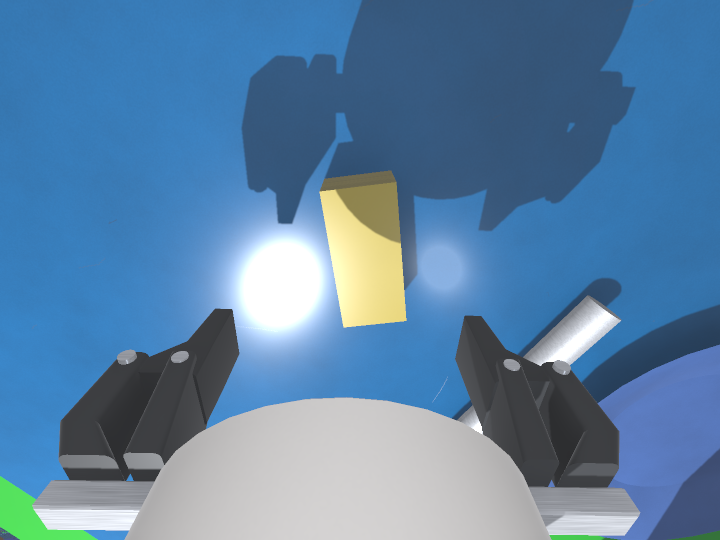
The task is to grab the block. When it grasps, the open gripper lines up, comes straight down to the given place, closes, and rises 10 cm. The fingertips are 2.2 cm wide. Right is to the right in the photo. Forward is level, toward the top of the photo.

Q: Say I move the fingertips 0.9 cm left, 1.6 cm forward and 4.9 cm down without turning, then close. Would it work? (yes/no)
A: yes

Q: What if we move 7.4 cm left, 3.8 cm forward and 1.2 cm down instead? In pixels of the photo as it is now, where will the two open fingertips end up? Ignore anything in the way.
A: [23, 229] and [263, 237]

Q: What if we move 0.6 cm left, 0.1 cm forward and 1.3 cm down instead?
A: [230, 310] and [436, 316]

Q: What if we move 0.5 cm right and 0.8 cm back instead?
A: [252, 349] and [469, 354]

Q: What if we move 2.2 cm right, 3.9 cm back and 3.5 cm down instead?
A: [310, 351] and [472, 355]

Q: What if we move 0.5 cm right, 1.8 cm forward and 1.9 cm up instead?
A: [222, 323] and [497, 330]

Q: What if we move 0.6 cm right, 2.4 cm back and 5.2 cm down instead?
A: [284, 308] and [439, 313]
